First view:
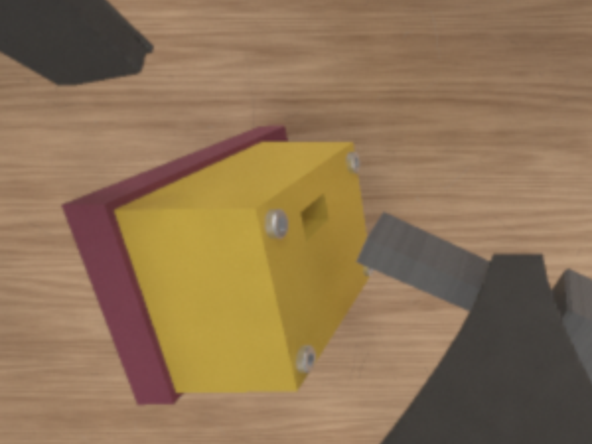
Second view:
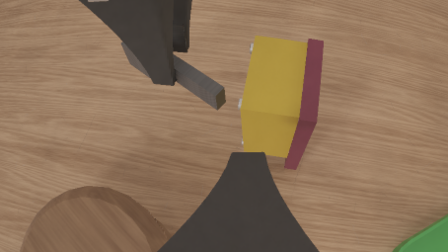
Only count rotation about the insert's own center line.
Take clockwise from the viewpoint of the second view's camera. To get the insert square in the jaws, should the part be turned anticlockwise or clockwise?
clockwise
